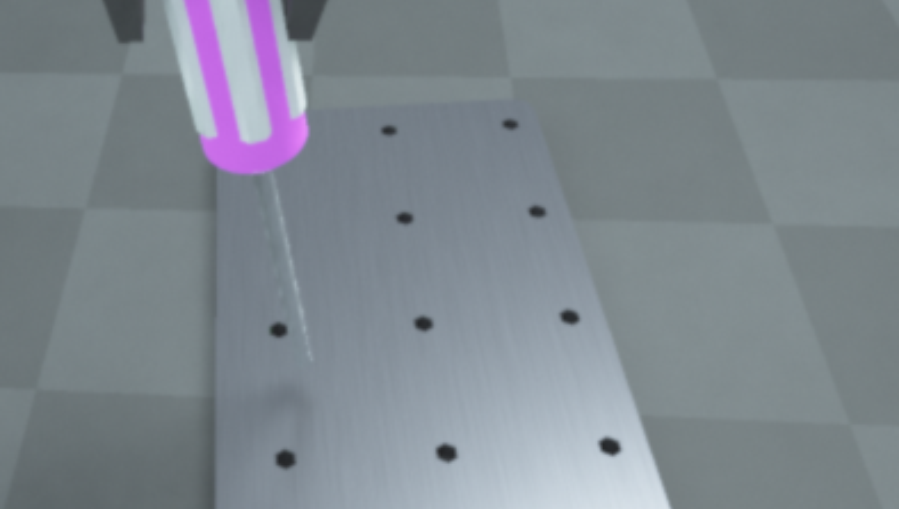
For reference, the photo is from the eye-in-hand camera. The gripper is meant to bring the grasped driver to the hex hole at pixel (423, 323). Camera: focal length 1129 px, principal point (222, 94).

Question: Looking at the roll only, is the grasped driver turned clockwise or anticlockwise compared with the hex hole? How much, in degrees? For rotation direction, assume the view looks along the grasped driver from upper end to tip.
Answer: Unclear from this view: somewhere between 18.0° clockwise and 23.0° anticlockwise. I'd look again from closer, or from another side.
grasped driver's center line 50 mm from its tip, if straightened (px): (297, 174)
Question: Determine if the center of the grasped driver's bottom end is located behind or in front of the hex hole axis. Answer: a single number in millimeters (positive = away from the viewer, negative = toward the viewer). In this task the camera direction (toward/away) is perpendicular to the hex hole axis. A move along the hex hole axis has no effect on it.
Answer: -16
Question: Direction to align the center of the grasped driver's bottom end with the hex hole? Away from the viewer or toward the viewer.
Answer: away
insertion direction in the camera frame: [0.07, 0.78, 0.63]
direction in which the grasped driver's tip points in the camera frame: [0.18, 0.75, 0.63]
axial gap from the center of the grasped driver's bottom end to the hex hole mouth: 6 mm
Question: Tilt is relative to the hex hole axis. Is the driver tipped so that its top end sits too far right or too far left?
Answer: left
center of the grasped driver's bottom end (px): (304, 363)
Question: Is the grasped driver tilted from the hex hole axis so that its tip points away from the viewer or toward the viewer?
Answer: away
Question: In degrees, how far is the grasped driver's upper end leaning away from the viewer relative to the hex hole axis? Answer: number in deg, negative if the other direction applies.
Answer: -1.8
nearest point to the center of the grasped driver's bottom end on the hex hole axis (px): (425, 303)
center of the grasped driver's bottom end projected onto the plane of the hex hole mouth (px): (304, 383)
